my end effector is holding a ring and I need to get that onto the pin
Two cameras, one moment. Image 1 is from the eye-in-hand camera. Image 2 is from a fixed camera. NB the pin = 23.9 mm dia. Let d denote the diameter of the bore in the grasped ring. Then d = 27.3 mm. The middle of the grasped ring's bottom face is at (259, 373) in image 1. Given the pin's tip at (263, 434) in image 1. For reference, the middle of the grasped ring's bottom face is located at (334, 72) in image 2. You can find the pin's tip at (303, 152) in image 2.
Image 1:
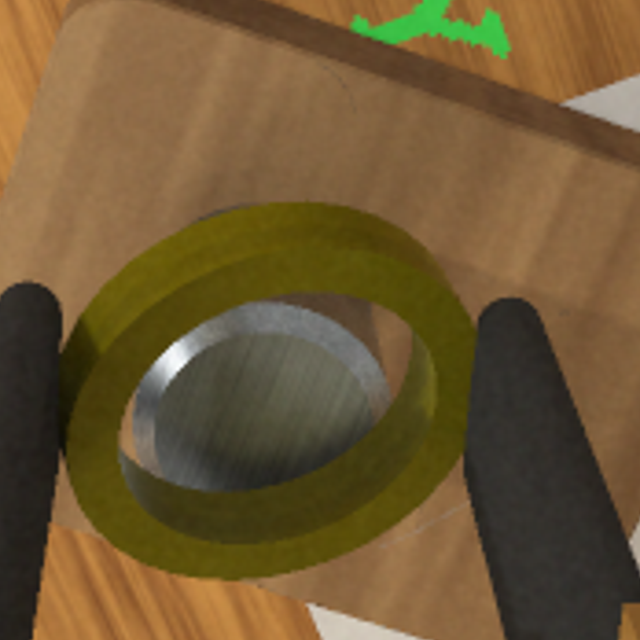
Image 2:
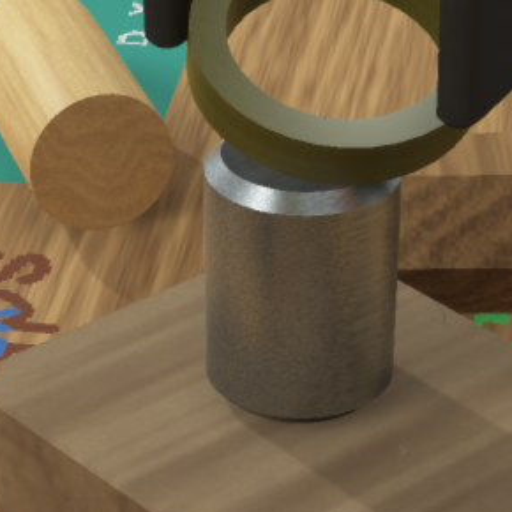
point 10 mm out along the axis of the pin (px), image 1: (267, 485)
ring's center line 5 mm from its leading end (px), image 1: (275, 411)
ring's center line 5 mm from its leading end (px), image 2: (339, 42)
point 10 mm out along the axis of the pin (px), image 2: (304, 75)
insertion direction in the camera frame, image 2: [-0.02, 0.79, 0.62]
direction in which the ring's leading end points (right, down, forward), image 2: [-0.09, 0.51, 0.86]
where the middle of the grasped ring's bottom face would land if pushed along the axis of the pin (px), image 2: (333, 122)
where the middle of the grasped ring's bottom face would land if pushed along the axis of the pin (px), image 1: (257, 343)

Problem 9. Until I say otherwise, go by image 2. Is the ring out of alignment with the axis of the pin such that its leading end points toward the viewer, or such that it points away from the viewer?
away

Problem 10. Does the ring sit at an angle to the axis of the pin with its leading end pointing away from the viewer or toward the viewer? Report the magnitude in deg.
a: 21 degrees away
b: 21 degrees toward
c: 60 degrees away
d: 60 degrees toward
a

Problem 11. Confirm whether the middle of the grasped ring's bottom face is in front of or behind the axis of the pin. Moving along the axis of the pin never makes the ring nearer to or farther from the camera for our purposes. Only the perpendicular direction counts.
behind

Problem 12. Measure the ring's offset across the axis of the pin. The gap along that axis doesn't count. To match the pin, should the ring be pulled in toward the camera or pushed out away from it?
Pulled in

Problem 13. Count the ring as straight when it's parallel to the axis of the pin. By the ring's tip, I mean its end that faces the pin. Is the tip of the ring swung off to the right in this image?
No.

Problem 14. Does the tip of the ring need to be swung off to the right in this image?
Yes.

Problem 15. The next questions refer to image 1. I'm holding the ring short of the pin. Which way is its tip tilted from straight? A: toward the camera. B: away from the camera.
A

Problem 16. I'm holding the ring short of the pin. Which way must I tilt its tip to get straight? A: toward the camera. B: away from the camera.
B
